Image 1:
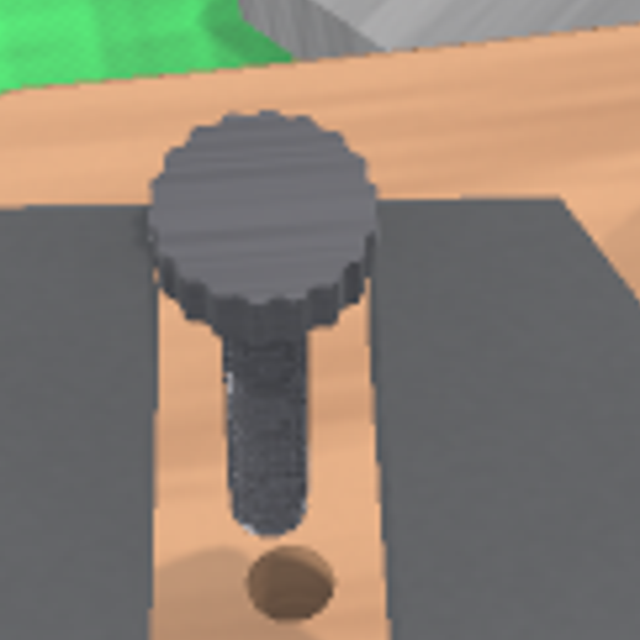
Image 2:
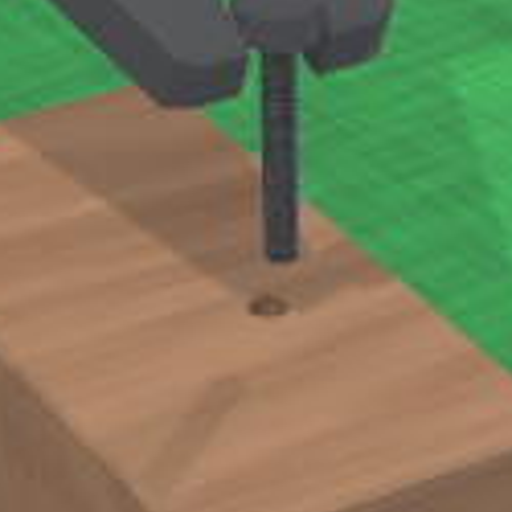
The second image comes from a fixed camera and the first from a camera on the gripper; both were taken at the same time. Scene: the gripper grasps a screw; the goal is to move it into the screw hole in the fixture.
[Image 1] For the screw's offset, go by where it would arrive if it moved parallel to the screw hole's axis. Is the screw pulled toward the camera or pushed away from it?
pushed

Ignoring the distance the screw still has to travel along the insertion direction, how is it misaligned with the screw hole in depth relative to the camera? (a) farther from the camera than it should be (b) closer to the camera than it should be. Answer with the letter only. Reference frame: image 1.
a

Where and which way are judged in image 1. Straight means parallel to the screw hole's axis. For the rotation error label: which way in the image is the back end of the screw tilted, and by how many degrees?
Right, 2°

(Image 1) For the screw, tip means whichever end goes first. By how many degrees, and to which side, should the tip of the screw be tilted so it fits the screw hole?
2° to the right

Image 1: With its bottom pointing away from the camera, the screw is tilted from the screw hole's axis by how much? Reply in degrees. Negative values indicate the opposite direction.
2

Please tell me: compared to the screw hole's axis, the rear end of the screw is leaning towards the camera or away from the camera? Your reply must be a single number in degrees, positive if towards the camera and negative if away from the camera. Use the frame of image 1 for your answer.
2
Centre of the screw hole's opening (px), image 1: (290, 583)
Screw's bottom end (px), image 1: (268, 505)
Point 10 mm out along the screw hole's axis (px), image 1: (282, 500)
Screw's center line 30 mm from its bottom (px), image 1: (263, 208)
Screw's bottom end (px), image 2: (281, 255)
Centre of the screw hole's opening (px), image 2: (268, 307)
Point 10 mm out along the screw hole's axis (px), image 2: (270, 228)
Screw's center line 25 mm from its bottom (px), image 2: (278, 45)
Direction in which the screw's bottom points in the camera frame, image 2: [0.01, 0.77, 0.63]
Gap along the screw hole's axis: 7.1 mm
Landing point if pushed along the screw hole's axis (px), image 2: (279, 311)
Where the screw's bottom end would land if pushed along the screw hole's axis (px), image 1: (275, 563)

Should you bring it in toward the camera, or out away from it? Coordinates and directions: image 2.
Out away from it
